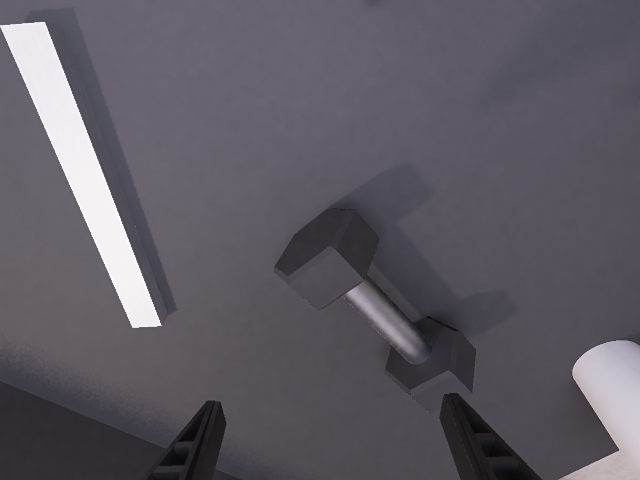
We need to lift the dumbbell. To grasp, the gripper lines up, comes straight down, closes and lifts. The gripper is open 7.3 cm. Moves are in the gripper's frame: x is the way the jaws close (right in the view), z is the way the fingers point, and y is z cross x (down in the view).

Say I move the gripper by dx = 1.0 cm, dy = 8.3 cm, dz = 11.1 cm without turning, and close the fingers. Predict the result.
A finger hits the dumbbell on the way in.
